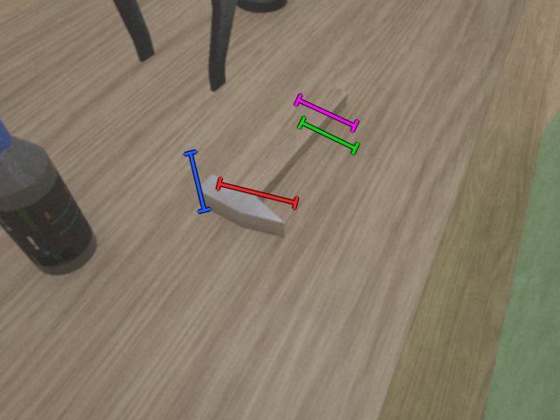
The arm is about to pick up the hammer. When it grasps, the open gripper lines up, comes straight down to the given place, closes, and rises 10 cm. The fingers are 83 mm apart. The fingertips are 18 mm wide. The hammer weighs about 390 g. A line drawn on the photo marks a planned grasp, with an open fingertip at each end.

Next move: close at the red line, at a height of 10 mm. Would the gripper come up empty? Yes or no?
Yes
